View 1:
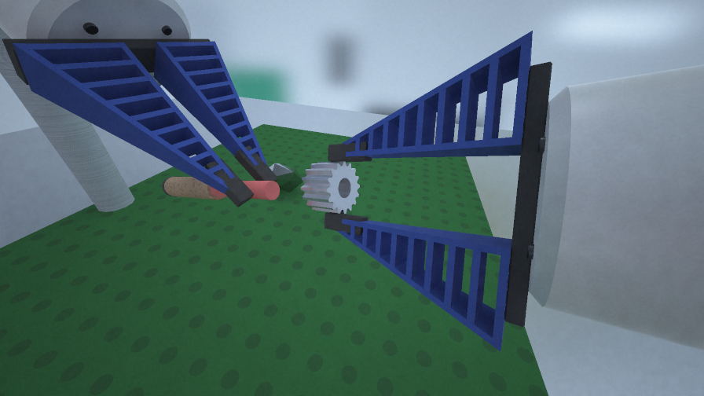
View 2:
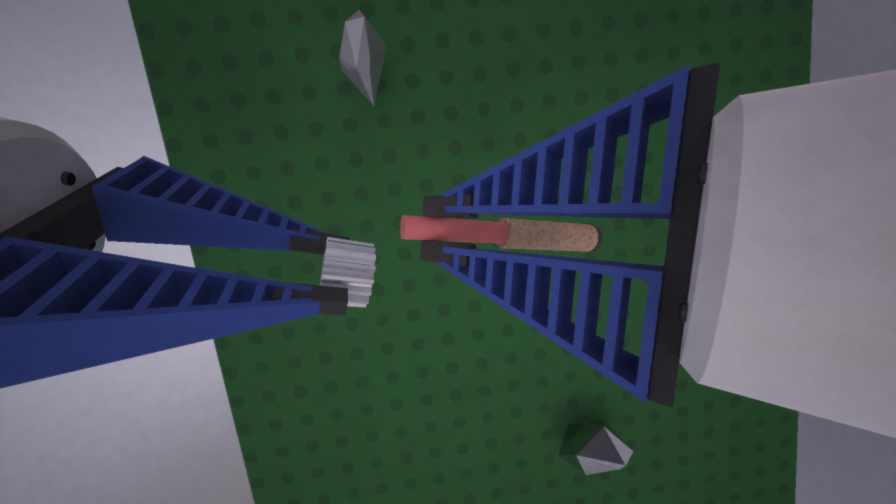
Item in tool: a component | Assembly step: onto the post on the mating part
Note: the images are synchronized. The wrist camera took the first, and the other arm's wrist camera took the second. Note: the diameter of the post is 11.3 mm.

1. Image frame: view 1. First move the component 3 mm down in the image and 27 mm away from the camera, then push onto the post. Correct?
Not yet. That move goes the wrong way. Tilt the component's rear end 7 deg away from the camera, pivoting on its leading end. Shift the component 3 mm down in the image and 27 mm toward the camera. Then push it straight on.
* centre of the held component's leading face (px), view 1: (319, 186)
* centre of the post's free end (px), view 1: (272, 190)
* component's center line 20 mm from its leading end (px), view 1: (343, 187)
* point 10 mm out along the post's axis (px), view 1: (285, 190)
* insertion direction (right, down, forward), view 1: [-0.87, -0.05, 0.49]
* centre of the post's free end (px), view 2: (402, 227)
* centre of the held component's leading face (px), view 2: (368, 275)
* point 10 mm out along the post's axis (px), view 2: (381, 225)
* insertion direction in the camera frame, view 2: [0.94, 0.02, 0.35]
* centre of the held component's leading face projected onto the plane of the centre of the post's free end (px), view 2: (396, 275)
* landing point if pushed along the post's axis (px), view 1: (303, 186)
